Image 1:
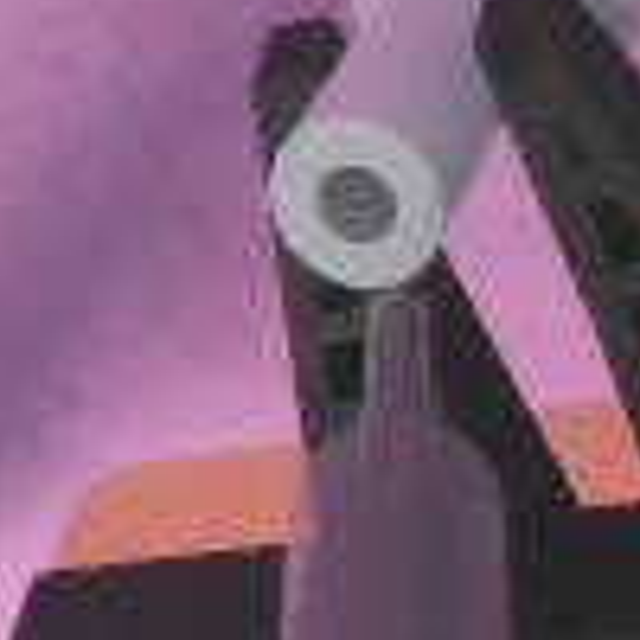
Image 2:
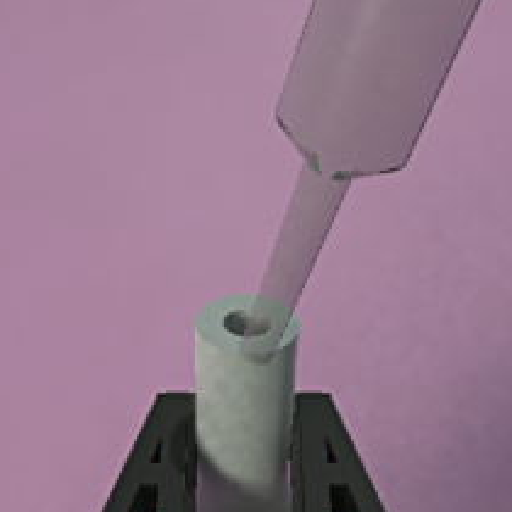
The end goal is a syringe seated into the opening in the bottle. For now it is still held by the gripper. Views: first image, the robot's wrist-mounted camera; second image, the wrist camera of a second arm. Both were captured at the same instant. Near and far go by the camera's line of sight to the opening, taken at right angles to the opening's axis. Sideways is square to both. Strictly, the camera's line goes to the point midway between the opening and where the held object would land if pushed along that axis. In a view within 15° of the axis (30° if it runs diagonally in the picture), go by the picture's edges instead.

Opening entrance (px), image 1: (355, 204)
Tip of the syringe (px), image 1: (397, 309)
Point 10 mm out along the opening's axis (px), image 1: (306, 286)
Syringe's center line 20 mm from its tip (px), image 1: (396, 480)
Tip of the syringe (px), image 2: (255, 353)
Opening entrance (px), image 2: (247, 322)
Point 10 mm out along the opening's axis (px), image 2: (249, 235)
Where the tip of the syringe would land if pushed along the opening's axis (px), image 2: (255, 361)
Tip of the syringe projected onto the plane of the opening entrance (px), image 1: (401, 301)
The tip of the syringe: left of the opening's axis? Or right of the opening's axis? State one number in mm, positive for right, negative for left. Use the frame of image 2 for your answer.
1
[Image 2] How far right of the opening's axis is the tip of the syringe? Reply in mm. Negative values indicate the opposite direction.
1
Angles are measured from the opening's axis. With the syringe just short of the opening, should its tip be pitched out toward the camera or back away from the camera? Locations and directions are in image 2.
Out toward the camera
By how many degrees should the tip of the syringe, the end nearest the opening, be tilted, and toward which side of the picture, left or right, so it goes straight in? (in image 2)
16° to the right
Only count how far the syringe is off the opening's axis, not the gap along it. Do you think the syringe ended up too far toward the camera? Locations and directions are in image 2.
Yes
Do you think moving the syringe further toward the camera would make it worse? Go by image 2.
Yes
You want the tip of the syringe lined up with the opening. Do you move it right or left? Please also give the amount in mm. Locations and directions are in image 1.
5 mm left
